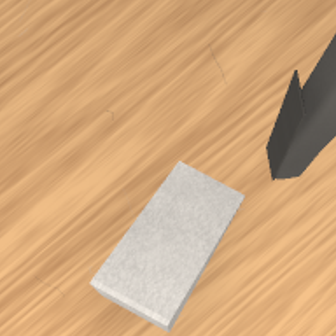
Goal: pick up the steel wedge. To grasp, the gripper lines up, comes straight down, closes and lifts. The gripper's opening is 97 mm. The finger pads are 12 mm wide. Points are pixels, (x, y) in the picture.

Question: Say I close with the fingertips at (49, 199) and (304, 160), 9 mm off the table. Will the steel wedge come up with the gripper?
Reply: No
